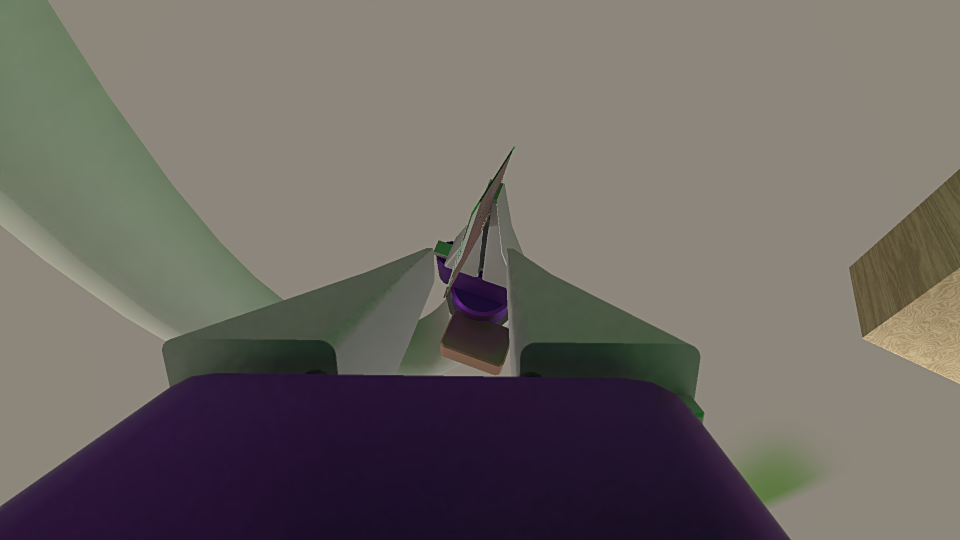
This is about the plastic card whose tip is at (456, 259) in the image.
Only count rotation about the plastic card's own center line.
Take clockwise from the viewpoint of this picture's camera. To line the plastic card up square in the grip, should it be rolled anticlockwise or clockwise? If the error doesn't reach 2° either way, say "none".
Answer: anticlockwise

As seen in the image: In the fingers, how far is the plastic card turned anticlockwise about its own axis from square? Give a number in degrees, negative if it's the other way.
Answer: -5

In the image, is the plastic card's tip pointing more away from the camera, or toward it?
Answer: toward
